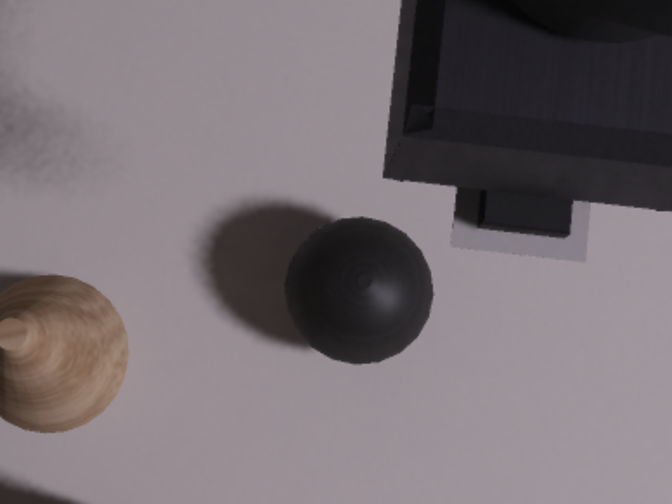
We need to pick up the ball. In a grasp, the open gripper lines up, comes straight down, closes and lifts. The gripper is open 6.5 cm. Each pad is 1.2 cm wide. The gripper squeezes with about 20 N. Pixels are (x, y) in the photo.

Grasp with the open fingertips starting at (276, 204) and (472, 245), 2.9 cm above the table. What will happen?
It slips out as the fingers close.
